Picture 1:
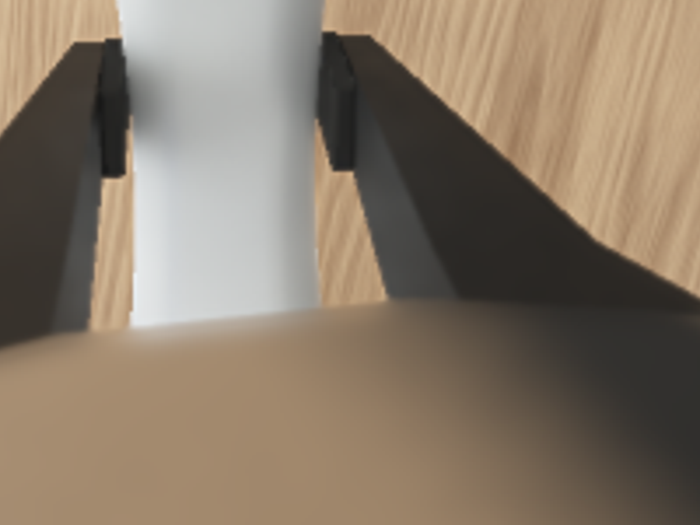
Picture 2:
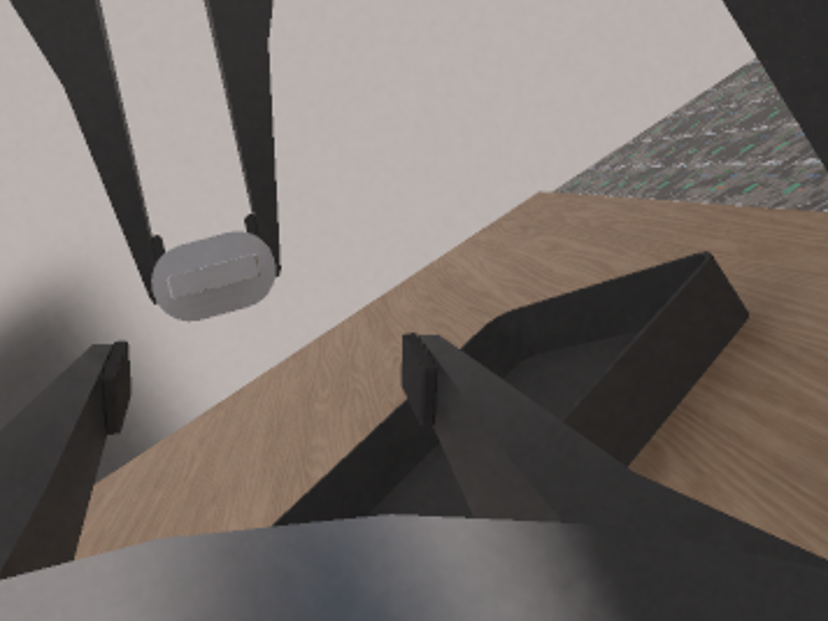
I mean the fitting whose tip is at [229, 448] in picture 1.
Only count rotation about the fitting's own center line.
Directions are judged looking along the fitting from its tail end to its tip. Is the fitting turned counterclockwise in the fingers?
No

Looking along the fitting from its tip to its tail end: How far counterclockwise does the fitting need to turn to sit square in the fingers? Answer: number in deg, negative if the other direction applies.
-3

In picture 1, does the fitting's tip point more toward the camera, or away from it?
Away

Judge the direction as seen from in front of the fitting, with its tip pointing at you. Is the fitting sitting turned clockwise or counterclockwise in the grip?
Counterclockwise
